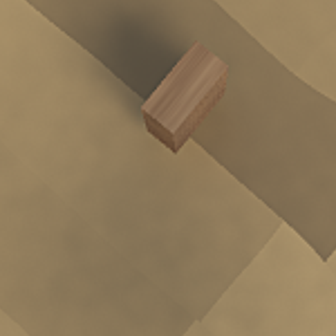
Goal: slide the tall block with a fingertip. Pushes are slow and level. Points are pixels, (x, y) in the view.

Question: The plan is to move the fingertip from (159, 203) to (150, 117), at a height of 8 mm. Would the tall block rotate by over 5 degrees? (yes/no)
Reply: yes
